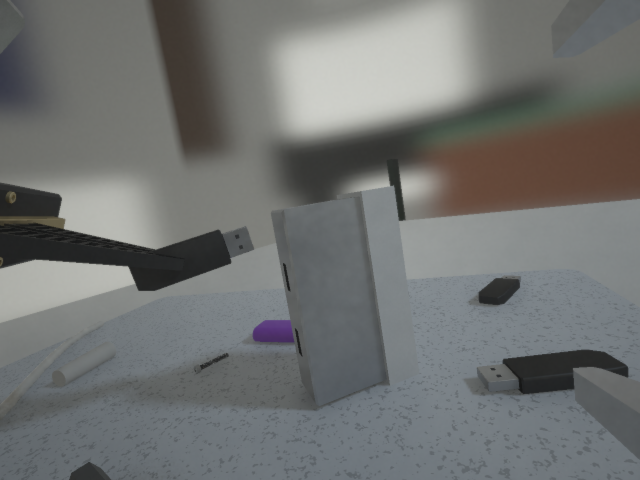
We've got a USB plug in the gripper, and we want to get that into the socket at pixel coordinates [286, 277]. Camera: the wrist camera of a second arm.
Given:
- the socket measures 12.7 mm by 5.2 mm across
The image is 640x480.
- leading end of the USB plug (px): (250, 237)
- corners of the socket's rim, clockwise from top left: (282, 262), (285, 264), (290, 292), (287, 289)
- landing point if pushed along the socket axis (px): (269, 234)
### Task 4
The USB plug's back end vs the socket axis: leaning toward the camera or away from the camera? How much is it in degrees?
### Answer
2 degrees away
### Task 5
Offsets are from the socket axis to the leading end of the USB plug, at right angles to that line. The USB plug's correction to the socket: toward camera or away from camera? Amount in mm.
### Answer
Toward camera, 18 mm.
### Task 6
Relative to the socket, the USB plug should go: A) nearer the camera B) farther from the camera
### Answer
A
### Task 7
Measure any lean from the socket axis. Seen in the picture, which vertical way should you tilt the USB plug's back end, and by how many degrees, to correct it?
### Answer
Up, 8°
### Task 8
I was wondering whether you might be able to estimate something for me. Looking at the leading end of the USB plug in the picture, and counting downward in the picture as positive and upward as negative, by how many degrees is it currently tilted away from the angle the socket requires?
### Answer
-8°
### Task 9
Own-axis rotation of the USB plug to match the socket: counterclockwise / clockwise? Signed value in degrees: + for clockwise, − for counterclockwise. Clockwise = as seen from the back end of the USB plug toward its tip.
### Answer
0
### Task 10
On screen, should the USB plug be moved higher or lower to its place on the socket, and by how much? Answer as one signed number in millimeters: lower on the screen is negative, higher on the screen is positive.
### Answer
-22 mm
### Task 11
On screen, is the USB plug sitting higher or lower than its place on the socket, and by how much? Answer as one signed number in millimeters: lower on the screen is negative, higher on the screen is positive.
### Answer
+22 mm
